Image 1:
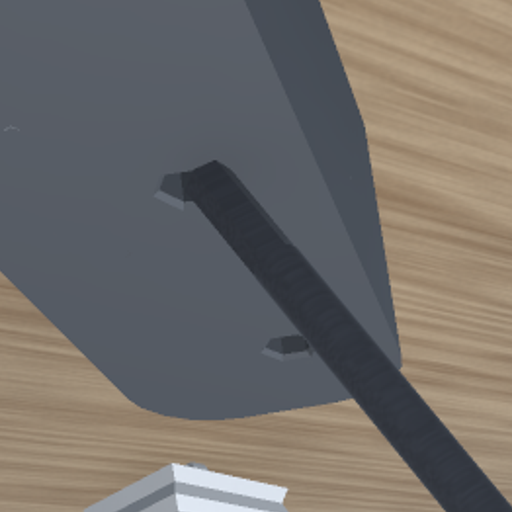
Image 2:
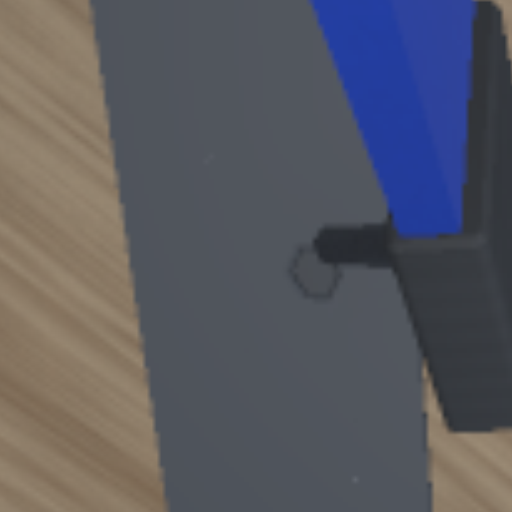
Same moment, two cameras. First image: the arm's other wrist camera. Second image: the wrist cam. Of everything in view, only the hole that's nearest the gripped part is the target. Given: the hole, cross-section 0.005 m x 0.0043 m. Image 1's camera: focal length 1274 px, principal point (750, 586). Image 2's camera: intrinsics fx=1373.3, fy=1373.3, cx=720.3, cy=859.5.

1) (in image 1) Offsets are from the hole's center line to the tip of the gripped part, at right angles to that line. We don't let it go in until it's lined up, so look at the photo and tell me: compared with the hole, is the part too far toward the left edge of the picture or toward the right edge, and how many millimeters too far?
Toward the right edge, 1.3 mm
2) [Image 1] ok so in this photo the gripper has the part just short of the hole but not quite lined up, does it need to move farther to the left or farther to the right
farther to the left
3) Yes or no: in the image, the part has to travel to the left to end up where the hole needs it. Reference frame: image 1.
Yes
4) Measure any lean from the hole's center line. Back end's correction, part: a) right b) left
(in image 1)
b
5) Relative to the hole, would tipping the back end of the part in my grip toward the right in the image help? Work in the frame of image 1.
No
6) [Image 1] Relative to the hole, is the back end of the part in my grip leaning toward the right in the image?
Yes
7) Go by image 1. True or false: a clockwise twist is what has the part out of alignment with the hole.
True
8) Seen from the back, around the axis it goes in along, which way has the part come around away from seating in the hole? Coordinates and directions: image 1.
Clockwise
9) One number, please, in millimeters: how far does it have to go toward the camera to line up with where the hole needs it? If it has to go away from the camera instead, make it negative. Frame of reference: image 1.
-3.2 mm
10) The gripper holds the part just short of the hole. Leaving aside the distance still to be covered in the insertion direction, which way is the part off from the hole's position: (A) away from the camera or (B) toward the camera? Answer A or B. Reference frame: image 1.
B
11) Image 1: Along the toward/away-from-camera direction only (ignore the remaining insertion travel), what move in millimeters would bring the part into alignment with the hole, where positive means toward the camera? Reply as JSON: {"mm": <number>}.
{"mm": -3.2}
